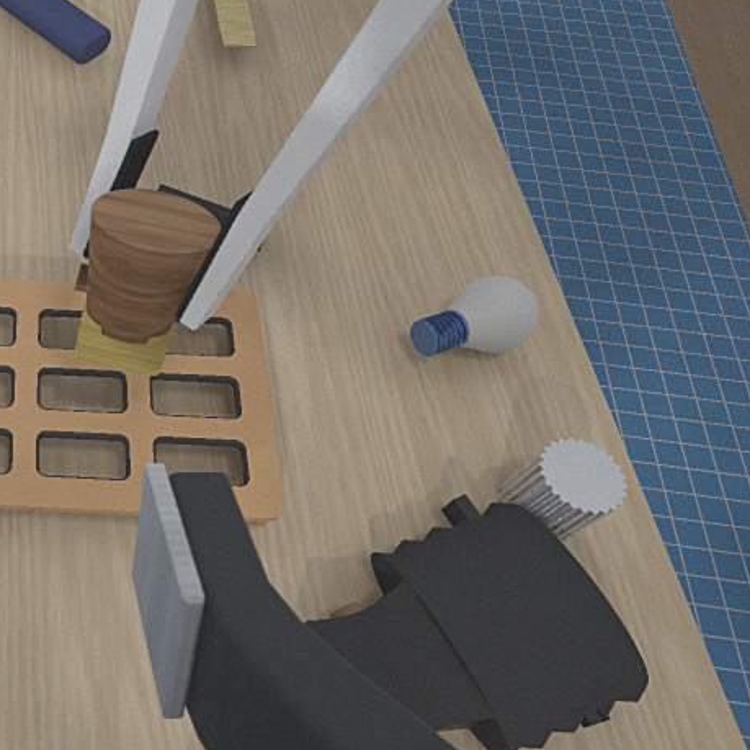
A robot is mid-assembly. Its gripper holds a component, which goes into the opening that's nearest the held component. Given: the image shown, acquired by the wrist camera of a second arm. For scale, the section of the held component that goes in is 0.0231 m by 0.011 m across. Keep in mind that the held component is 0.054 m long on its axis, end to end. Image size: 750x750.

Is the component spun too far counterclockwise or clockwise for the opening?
Clockwise

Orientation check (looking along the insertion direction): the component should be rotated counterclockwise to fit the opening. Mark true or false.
True

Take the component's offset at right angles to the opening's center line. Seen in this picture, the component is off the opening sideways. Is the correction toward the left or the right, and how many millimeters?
Toward the left, 7 mm

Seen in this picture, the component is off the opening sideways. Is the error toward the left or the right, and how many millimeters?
Toward the right, 7 mm

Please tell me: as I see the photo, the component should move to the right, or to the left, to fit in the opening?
To the left

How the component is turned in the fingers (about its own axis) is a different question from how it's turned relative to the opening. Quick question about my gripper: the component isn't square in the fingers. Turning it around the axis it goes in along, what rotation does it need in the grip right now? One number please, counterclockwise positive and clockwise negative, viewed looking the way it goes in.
-26°
